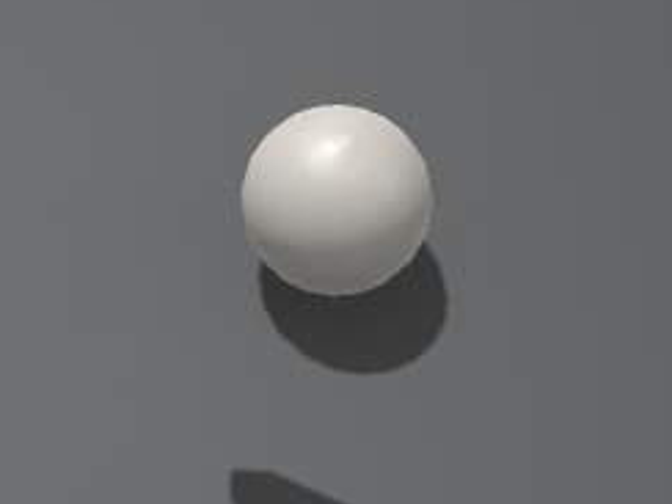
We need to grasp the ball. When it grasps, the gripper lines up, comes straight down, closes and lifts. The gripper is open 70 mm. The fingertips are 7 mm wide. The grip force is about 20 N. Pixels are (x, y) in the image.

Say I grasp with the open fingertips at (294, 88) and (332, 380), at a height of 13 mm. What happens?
It's held firmly, and lifts cleanly.
